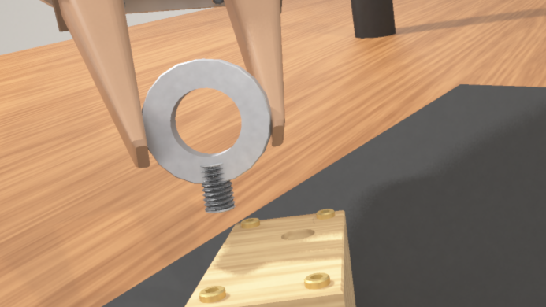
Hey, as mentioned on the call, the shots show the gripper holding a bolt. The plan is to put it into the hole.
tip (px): (220, 209)
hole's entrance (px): (298, 234)
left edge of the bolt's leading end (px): (205, 211)
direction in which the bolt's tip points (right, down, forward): [0.10, 0.99, 0.12]

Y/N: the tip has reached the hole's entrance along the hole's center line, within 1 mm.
no
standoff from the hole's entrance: 10.2 mm
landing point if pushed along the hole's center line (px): (225, 246)

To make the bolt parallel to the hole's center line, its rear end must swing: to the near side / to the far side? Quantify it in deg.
0°
